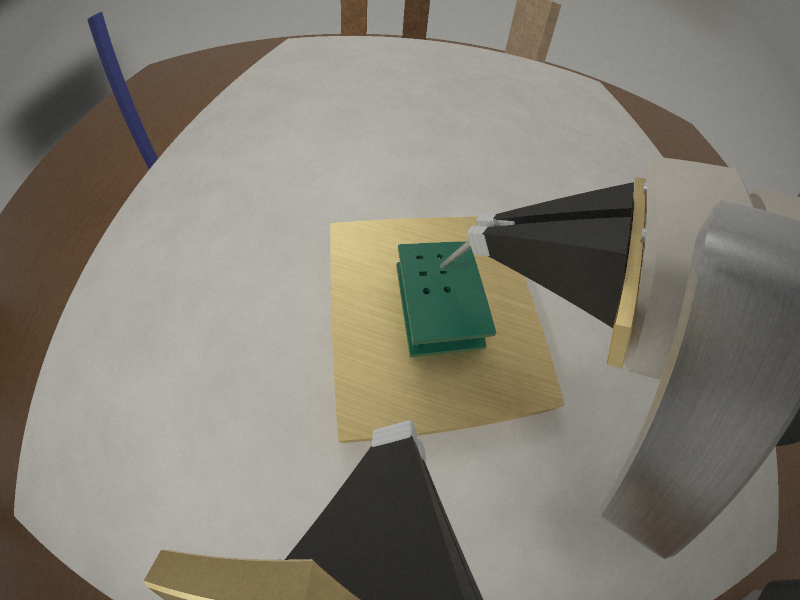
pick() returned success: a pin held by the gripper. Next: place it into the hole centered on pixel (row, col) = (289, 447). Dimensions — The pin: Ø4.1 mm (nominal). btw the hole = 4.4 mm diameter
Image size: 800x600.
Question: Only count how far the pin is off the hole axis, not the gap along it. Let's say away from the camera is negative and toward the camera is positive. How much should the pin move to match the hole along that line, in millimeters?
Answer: +8.4 mm
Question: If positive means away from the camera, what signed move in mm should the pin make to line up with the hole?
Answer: -8.4 mm
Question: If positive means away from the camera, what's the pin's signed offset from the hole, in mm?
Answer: +8.4 mm
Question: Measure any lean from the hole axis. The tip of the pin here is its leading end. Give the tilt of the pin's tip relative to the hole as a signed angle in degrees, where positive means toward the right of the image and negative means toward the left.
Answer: -20.7°
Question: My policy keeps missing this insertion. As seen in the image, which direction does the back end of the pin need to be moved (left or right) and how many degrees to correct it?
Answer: Left, 20.7 degrees
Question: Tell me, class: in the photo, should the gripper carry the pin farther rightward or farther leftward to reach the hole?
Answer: It should carry it farther rightward.
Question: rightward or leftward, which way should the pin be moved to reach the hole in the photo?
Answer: rightward
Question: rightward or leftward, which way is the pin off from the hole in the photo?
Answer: leftward
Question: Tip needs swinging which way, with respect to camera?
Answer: Toward the camera.
